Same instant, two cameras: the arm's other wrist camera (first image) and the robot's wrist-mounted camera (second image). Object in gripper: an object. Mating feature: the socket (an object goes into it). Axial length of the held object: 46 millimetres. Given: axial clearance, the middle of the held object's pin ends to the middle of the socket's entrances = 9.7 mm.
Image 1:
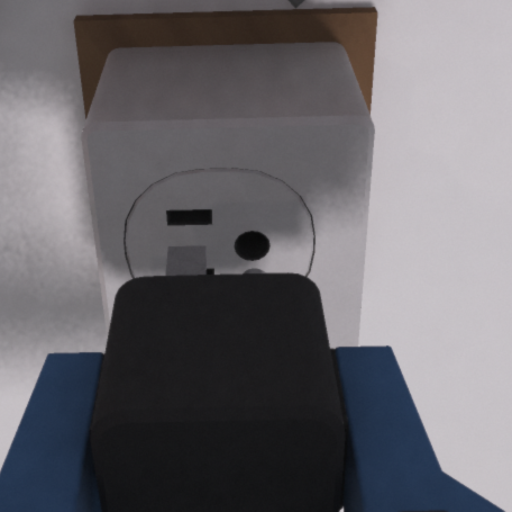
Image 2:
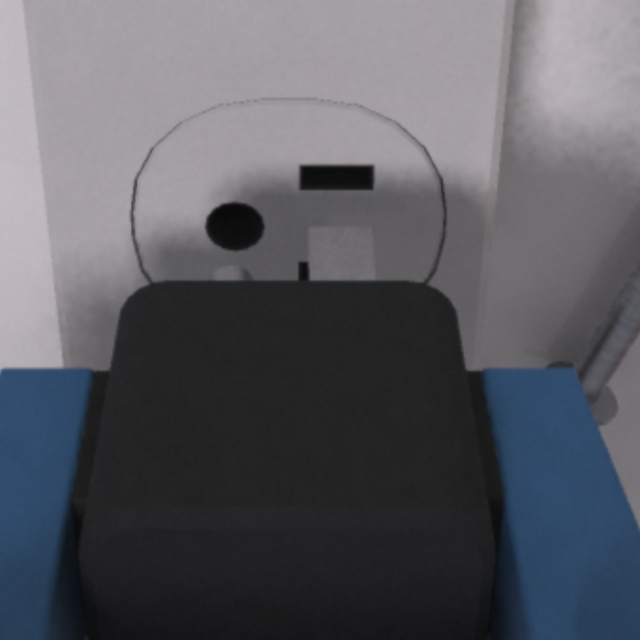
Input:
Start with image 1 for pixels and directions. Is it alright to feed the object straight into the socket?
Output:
Yes. It's lined up and straight, so push it straight in.
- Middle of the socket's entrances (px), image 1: (219, 246)
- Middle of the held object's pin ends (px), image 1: (219, 278)
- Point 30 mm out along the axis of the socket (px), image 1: (219, 360)
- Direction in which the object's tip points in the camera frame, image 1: [0.00, -0.51, 0.86]
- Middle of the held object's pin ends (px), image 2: (288, 281)
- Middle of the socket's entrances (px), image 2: (288, 226)
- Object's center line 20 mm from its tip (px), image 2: (288, 417)
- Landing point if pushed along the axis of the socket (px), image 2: (288, 226)
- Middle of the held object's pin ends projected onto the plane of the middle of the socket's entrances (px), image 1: (219, 246)
